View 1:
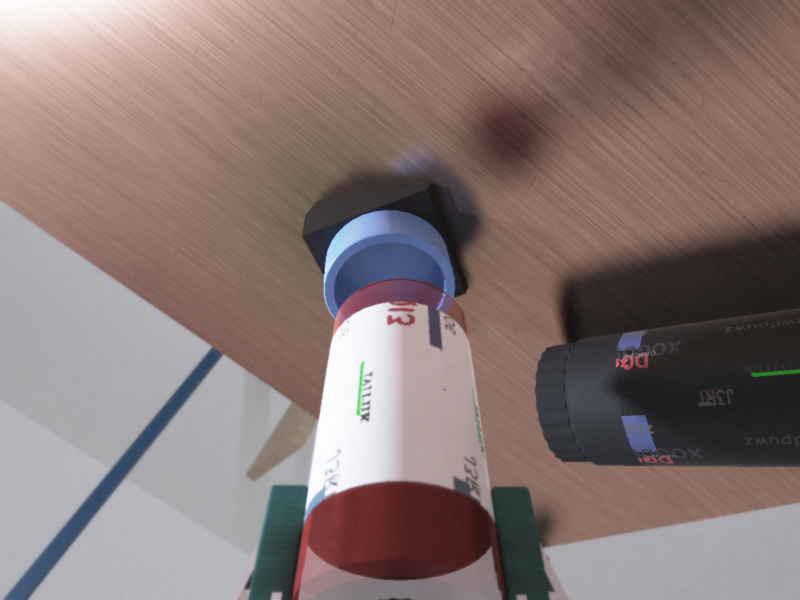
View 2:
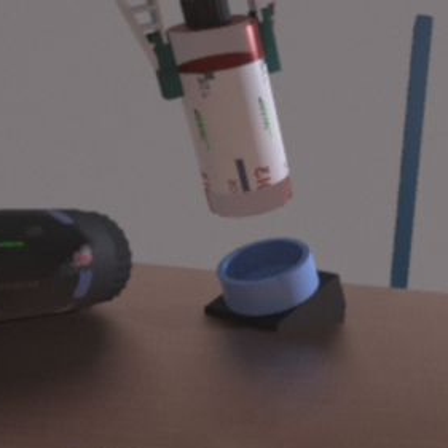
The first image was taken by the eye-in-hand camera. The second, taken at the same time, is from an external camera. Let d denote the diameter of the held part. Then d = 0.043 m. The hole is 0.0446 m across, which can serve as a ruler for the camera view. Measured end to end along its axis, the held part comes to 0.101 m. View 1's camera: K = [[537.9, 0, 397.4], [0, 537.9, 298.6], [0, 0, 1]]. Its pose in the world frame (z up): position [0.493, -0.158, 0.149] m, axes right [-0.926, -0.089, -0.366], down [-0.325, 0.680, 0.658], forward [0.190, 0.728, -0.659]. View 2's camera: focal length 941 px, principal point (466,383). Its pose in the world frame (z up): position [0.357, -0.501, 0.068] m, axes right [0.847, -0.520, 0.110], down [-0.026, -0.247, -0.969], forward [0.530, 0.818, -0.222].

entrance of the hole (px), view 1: (390,291)
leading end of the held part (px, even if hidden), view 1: (400,327)
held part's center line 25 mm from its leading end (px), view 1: (400,384)
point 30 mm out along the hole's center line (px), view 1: (394,339)
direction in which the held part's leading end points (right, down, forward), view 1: [0.01, -0.62, 0.79]
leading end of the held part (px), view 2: (252,203)
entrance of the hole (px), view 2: (263,260)
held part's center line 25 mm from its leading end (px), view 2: (240,156)
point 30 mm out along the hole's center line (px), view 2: (248,210)
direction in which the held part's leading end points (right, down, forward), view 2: [0.11, 0.85, 0.51]
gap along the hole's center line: 38.0 mm
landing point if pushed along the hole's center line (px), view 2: (270,267)
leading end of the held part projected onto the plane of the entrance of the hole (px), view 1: (393,267)

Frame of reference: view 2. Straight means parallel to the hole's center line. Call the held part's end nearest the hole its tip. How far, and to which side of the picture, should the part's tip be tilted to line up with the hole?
2.8° to the right

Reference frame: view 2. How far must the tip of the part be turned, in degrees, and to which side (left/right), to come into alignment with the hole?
2.8 degrees, right

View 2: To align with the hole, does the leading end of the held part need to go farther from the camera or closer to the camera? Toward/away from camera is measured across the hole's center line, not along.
farther

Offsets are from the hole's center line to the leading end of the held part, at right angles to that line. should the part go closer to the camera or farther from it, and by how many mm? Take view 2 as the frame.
farther from the camera, 11.0 mm

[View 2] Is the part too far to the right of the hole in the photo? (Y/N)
Y

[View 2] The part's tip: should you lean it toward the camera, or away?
away

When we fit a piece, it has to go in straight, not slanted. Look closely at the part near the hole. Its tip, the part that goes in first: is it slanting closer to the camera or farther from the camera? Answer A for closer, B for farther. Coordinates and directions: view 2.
A

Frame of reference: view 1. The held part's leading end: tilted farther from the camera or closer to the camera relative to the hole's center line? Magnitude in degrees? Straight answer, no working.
2.7 degrees closer

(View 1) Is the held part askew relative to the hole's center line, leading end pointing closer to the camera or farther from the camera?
closer
